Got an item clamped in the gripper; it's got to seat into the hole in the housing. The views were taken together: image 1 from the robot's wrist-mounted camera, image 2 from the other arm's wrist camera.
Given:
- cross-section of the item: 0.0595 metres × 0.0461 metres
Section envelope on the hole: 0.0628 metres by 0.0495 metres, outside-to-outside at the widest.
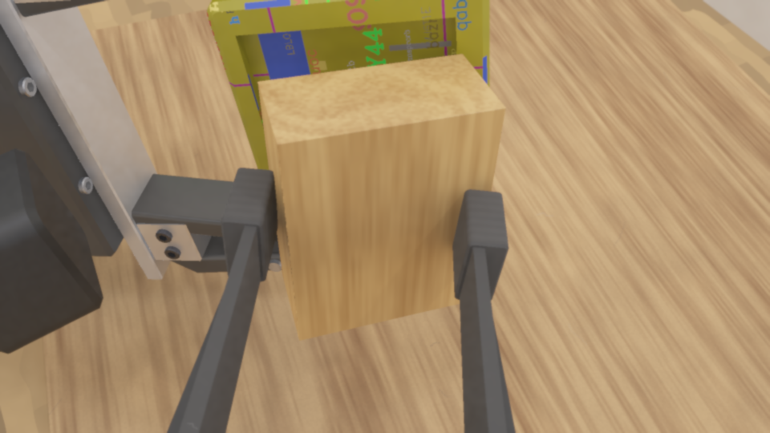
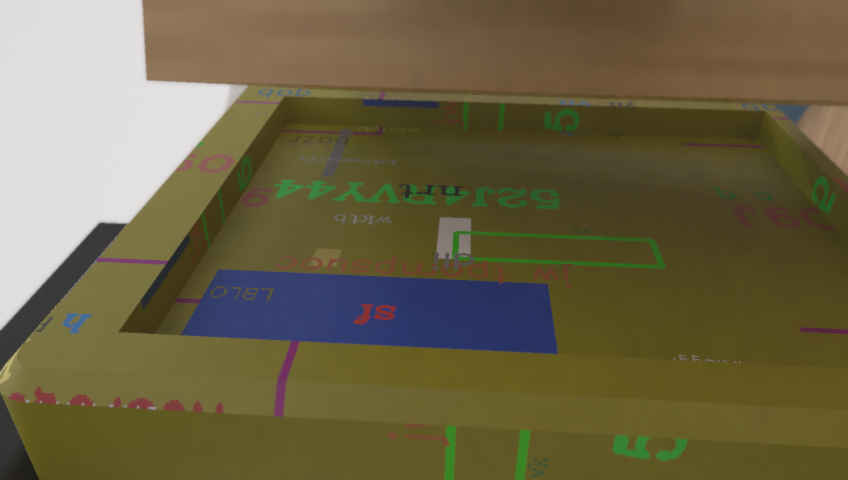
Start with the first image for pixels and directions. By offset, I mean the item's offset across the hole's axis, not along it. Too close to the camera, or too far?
Too far.

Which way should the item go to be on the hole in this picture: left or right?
left

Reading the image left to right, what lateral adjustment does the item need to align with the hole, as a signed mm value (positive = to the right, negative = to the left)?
-1.3 mm

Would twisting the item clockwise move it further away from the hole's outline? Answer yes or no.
Yes

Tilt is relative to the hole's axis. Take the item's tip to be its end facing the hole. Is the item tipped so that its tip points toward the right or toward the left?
Its tip points toward the left.

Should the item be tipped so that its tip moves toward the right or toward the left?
Its tip should move toward the right.

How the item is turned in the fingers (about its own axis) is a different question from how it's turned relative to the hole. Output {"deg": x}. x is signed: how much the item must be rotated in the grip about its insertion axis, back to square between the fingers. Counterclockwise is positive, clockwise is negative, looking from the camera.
{"deg": -4}

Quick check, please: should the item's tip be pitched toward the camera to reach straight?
Yes

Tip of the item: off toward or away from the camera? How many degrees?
Away, 4°
